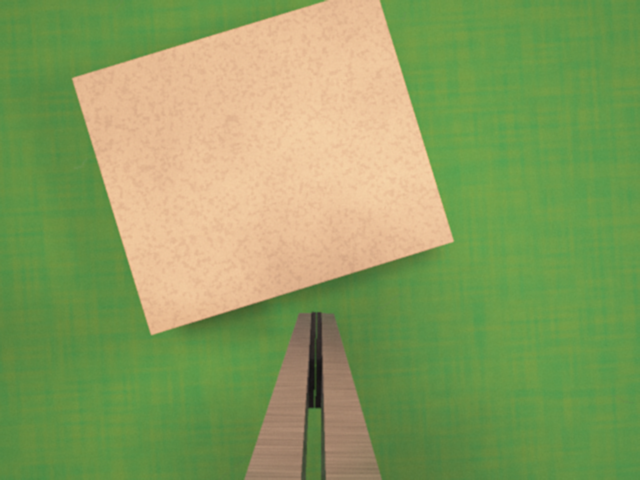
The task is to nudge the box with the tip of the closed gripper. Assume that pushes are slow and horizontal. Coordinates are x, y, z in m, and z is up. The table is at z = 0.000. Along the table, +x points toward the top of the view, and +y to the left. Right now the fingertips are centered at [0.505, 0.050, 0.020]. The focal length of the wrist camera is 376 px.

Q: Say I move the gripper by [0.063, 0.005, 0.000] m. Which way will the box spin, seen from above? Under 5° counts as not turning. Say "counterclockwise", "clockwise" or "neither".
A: counterclockwise

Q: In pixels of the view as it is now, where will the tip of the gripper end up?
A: [303, 171]

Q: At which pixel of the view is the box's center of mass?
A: [268, 167]
